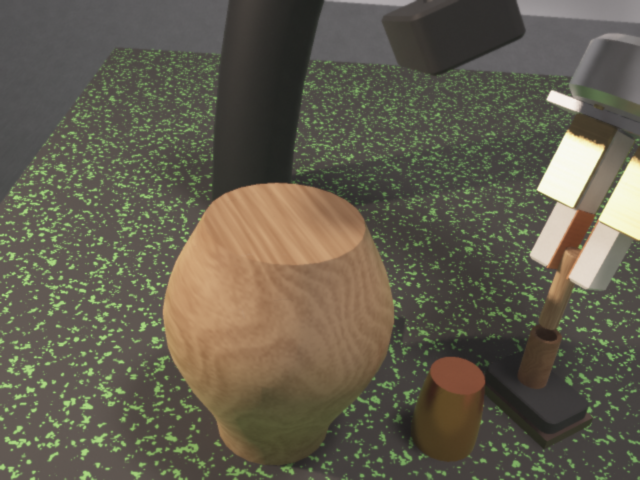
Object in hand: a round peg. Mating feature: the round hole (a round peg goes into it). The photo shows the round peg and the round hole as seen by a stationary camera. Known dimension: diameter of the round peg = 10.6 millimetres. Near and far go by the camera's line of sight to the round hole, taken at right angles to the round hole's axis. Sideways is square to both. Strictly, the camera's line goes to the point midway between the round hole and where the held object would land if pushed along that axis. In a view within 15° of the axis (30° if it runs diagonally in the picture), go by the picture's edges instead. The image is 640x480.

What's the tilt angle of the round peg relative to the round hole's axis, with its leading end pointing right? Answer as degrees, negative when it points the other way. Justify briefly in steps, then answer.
Leading end at [547, 324]
30 mm back along its center line: [564, 280]
If it were straight, that would be at [562, 278]
The difference has a component of 2.8 px right
At about 2.05 px/mm, that's 2.8 / 2.05 = 1.4 mm
Its rear end leans asin(1.4 / 30) = 3° that way, so its leading end points left
Answer: -3

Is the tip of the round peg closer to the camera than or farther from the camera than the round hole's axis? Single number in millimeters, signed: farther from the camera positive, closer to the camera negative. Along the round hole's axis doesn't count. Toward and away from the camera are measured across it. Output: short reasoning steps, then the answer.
Leading end at [547, 324], round hole at [546, 333]
Gap along the axis ≈ 3.9 mm
Pushed straight in, it lands at [546, 329]
Its miss has a component of 3.9 px farther from the camera
Scale that way ≈ 1.06 px/mm
Offset = 3.9 / 1.06 = 3.7 mm
Answer: 3.7

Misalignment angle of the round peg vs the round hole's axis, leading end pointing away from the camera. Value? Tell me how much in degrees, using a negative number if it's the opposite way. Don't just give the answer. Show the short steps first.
If it were straight, the round peg would be seen about 56° from end-on
It's seen about 54° from end-on
Its rear end leans 56 - 54 = 2° closer to the camera, so its leading end points farther from the camera
Answer: 2

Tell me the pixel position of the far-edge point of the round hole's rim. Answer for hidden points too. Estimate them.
[548, 328]

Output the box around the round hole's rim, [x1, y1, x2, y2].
[535, 327, 557, 340]

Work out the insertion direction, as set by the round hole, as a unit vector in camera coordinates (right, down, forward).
[-0.08, 0.85, 0.52]

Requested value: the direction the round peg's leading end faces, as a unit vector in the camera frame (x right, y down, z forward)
[-0.11, 0.83, 0.55]

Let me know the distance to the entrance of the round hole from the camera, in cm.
39.1 cm
